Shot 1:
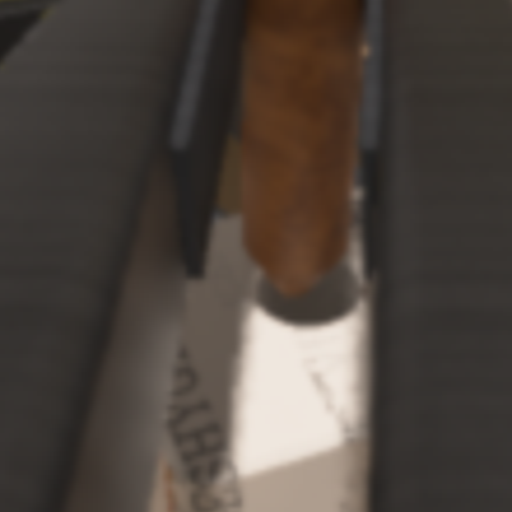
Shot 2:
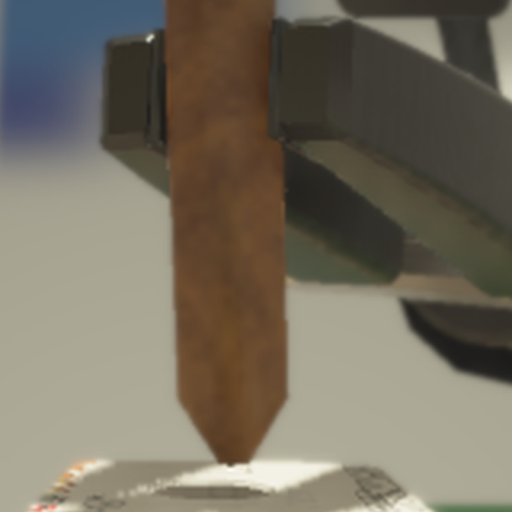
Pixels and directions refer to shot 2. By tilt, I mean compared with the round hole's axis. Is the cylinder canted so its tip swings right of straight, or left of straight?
Right

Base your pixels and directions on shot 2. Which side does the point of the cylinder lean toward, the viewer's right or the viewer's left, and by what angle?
The viewer's right, 3°

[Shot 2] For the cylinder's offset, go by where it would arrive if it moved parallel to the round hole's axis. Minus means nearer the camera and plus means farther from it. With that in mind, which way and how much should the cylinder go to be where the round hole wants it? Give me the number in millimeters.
-1.7 mm

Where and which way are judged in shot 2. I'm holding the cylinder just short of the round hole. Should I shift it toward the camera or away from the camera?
I should shift it toward the camera.

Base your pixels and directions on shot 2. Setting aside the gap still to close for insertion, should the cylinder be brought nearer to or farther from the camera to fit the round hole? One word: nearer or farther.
nearer

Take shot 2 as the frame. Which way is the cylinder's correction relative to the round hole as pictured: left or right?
Left
